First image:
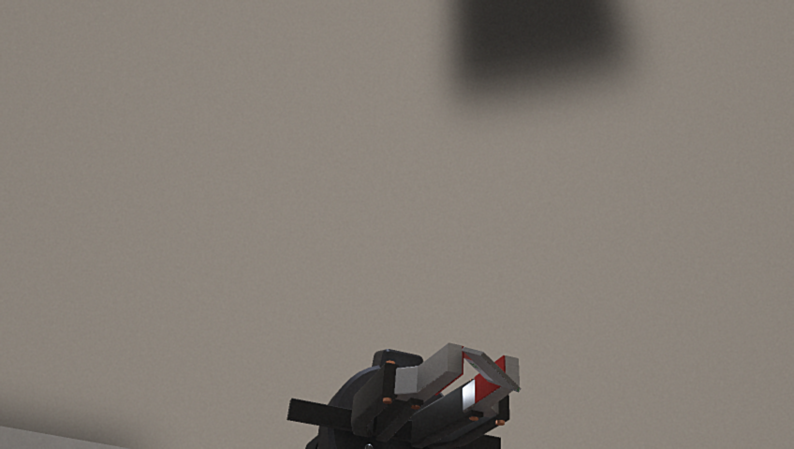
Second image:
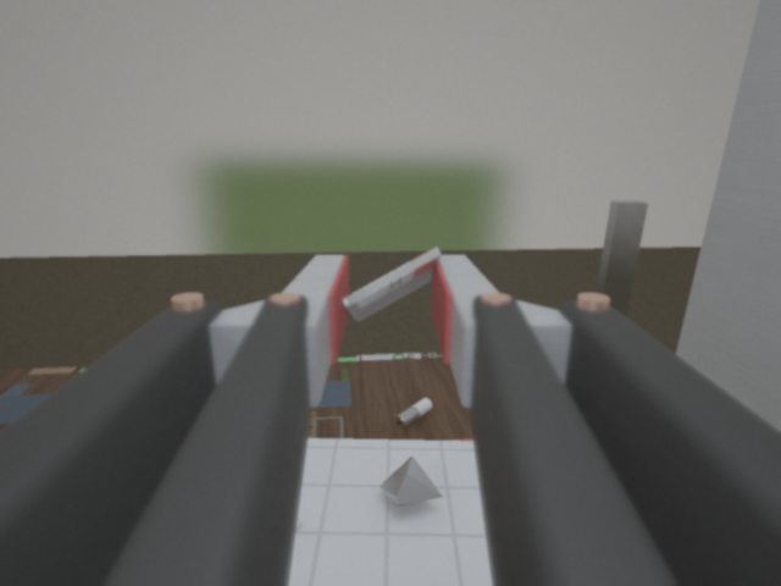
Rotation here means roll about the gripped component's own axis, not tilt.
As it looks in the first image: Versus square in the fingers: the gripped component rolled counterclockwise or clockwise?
Clockwise
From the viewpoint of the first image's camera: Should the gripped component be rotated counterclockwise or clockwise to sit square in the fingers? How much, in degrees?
Counterclockwise, 30 degrees
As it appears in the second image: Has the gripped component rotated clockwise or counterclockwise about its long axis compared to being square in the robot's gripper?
Counterclockwise
